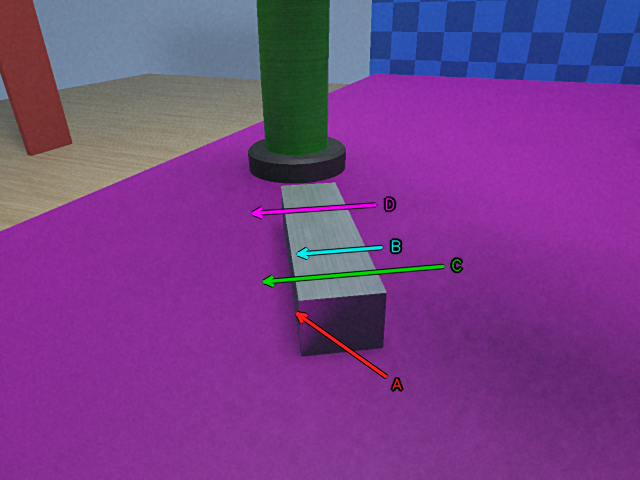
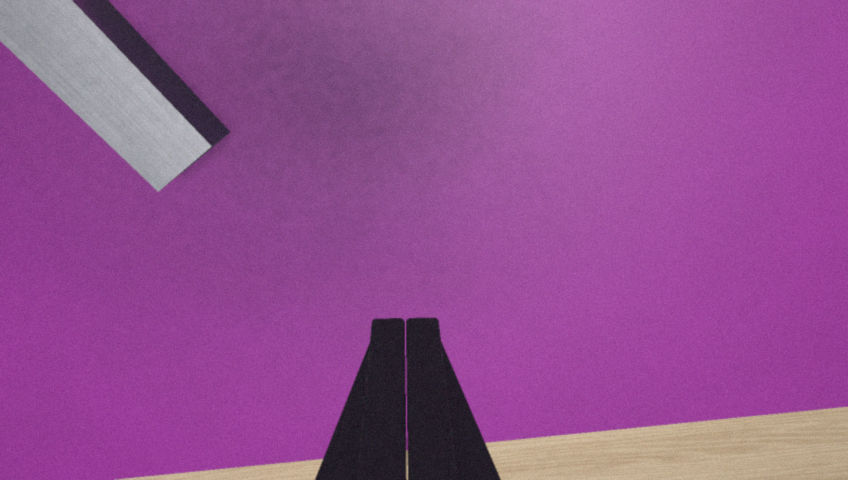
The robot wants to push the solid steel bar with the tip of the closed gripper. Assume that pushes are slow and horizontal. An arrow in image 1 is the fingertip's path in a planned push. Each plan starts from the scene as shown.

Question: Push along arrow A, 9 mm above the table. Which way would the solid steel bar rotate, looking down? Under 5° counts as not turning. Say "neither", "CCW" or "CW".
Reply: CW

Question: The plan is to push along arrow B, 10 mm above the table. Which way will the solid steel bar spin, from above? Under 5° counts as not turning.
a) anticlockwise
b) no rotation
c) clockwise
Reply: a

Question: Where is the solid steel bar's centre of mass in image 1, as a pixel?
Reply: [321, 251]

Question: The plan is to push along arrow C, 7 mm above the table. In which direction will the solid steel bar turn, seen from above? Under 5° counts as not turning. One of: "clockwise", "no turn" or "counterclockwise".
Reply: clockwise
